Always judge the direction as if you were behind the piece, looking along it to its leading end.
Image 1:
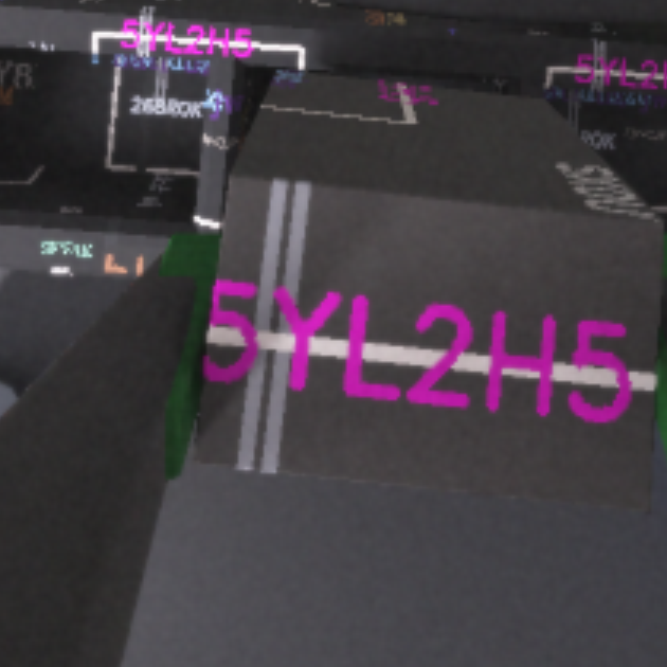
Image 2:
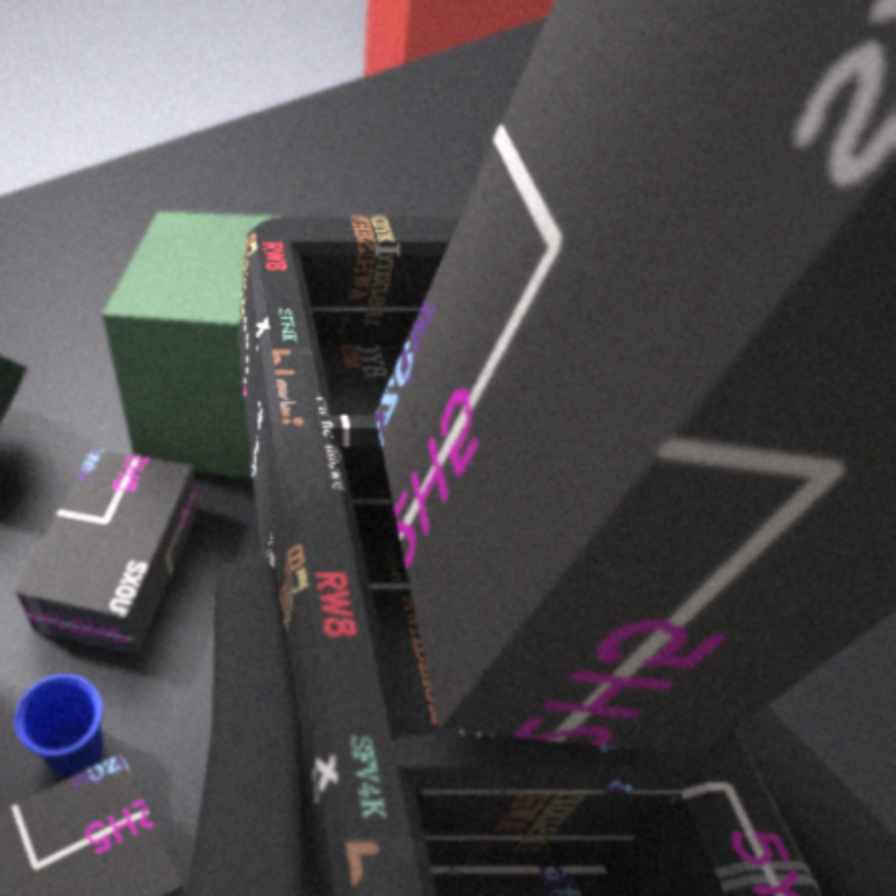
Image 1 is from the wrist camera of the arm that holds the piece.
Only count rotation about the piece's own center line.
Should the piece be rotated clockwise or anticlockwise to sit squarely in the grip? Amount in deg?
anticlockwise, 6°
